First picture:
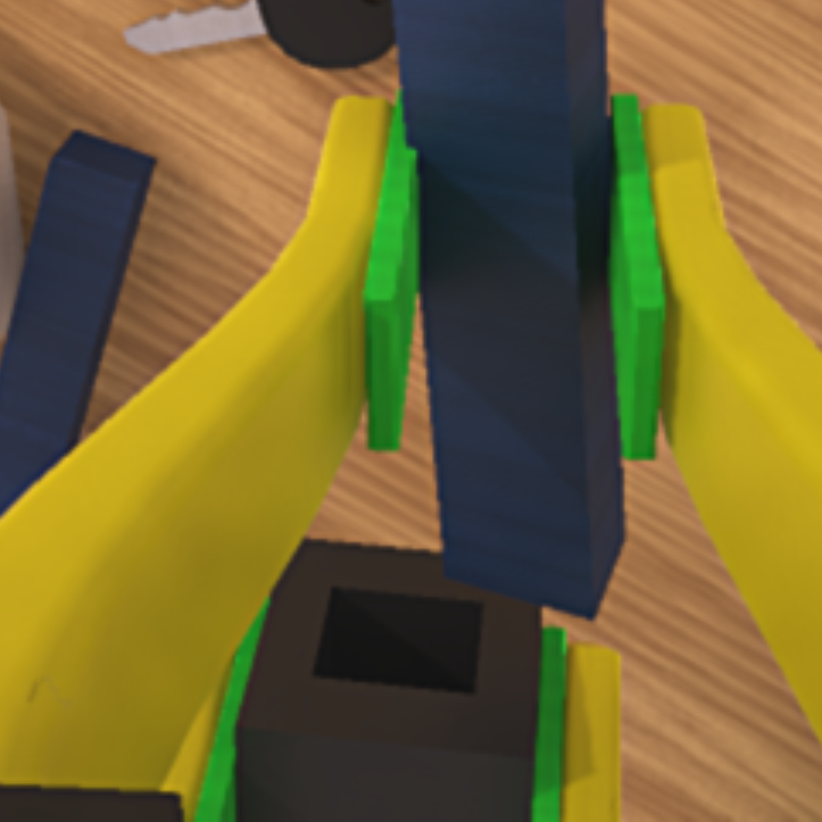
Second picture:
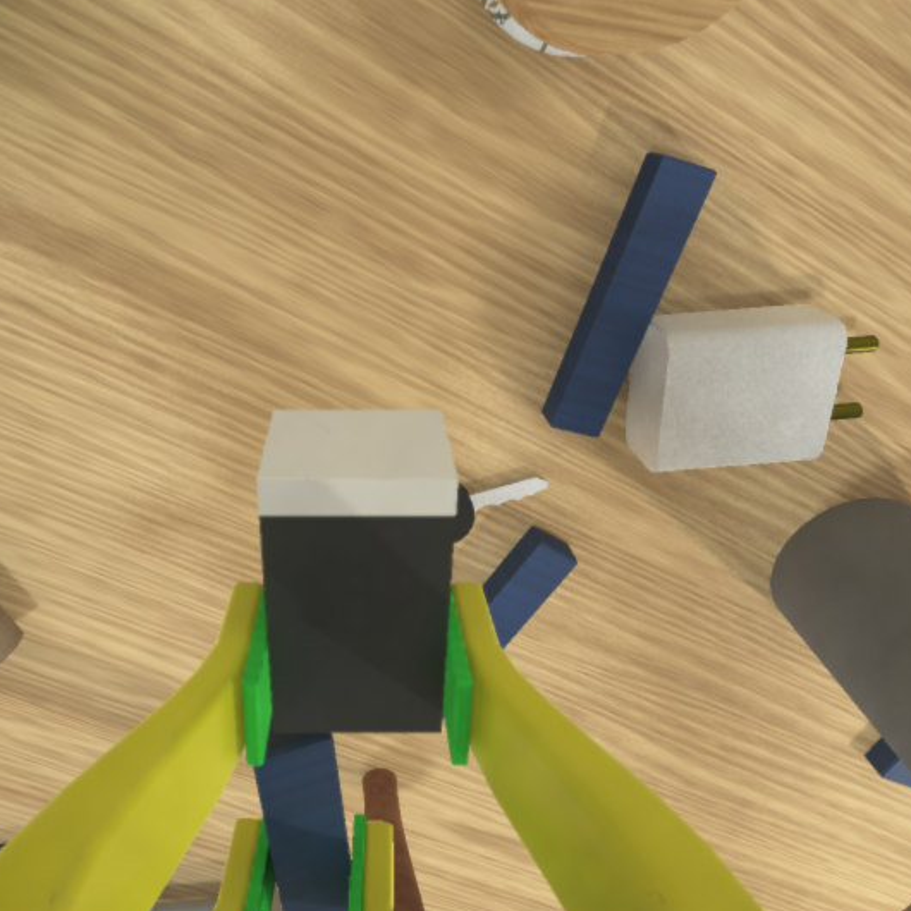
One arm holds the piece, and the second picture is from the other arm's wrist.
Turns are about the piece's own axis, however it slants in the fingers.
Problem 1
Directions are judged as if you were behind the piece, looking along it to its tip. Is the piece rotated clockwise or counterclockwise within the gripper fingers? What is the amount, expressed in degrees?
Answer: clockwise, 20.3°

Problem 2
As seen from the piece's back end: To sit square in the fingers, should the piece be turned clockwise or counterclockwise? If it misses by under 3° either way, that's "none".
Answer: counterclockwise

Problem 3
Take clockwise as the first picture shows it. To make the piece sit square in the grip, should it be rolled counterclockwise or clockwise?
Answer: counterclockwise
